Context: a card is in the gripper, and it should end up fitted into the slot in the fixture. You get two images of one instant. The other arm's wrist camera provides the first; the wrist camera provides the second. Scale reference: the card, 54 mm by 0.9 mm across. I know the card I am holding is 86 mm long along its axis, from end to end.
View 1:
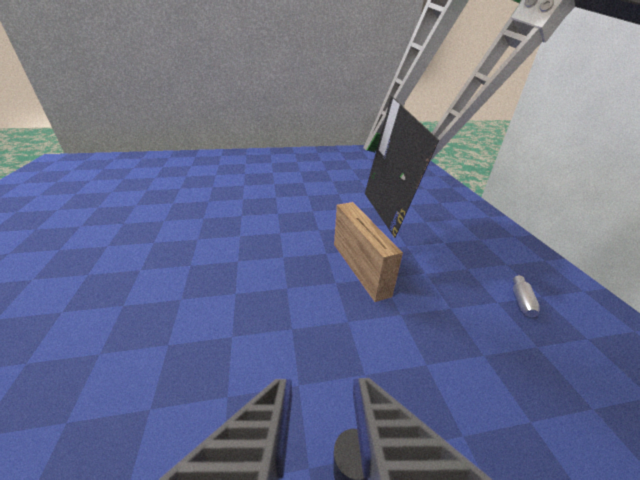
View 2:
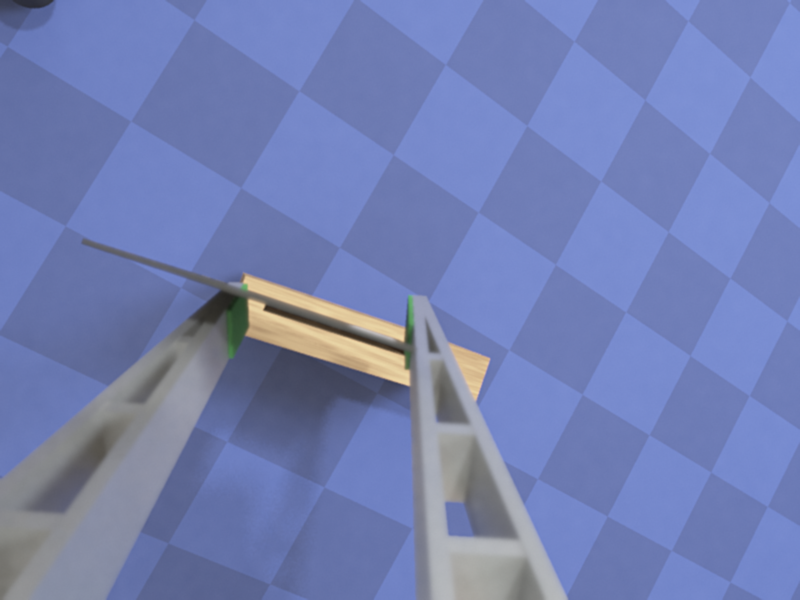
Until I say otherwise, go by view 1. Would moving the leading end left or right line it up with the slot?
Left

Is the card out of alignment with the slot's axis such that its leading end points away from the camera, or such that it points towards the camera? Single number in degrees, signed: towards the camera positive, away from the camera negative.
-14

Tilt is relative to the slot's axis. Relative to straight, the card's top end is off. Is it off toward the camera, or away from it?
toward

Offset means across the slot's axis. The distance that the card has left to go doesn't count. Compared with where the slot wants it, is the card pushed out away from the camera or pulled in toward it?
Pulled in

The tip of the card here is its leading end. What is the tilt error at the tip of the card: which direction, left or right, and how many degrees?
Left, 7°

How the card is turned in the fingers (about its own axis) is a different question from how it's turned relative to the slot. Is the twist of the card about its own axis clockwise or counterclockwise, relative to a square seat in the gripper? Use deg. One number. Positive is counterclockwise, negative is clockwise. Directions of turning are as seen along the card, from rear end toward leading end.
-14
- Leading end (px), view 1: [378, 214]
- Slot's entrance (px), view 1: [370, 232]
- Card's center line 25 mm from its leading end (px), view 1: [386, 191]
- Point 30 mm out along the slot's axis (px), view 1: [374, 204]
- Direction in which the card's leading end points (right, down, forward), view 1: [-0.09, 0.64, 0.77]
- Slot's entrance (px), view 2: [339, 331]
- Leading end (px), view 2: [313, 312]
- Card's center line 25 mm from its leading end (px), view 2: [302, 310]
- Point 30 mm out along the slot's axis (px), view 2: [356, 343]
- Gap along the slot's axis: 29 mm
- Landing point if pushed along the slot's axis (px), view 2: [302, 305]
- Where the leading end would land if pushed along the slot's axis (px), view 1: [374, 242]

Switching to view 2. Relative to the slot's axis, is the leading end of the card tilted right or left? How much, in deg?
14° right

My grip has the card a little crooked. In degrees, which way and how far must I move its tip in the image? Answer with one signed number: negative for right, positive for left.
14°
